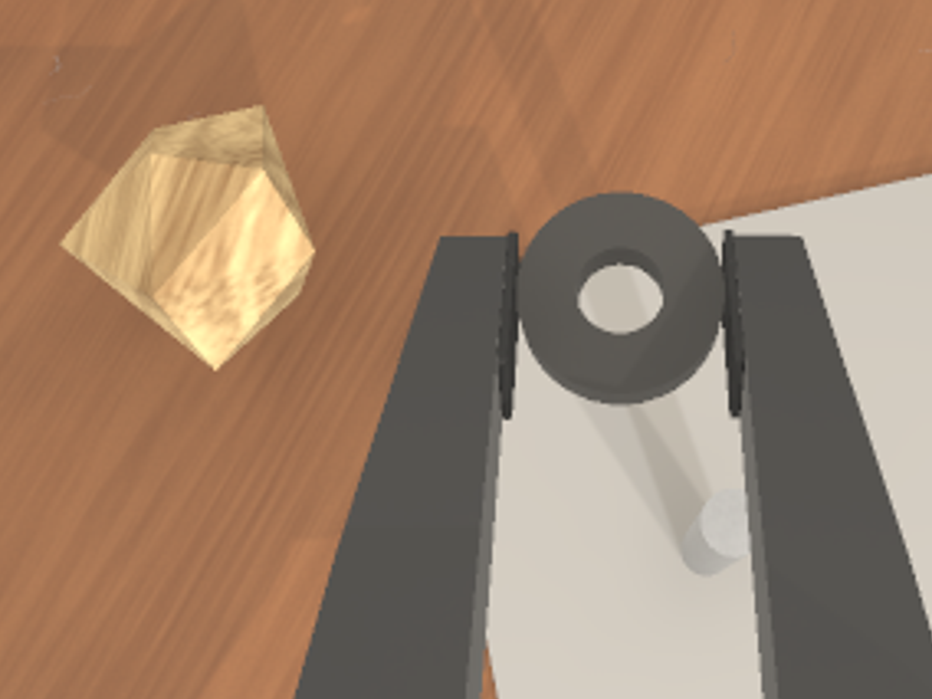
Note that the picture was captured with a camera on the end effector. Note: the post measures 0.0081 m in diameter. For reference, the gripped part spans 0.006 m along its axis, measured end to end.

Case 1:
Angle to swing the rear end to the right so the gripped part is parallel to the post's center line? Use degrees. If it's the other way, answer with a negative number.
0
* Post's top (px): [733, 522]
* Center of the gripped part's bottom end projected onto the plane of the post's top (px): [620, 344]
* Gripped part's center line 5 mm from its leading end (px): [620, 292]
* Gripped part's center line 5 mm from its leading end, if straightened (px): [620, 295]
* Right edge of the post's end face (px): [767, 522]
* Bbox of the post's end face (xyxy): [700, 488, 767, 556]
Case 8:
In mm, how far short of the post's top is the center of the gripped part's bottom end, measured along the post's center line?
Unclear from nearly end-on: about 6 to 24 mm. A side view would help.
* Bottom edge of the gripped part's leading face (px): [621, 405]
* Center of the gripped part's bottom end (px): [620, 305]
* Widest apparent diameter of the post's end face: 69 px
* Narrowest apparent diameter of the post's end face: 66 px
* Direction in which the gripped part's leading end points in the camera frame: [0.02, 0.37, 0.93]
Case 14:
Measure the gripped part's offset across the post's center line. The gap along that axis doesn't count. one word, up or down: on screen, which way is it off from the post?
up
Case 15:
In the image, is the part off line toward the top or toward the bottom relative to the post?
Toward the top
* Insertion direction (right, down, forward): [0.01, 0.33, 0.95]
